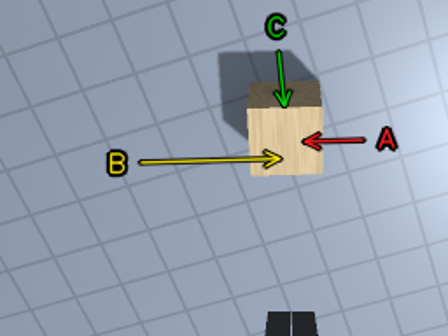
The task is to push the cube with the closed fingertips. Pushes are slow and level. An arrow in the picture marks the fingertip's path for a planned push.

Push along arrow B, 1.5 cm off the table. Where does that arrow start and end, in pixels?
From (140, 162) to (279, 158)

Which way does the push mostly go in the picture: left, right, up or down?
right

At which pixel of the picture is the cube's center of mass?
(285, 127)

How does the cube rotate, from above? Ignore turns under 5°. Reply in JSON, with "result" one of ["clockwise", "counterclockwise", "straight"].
{"result": "counterclockwise"}
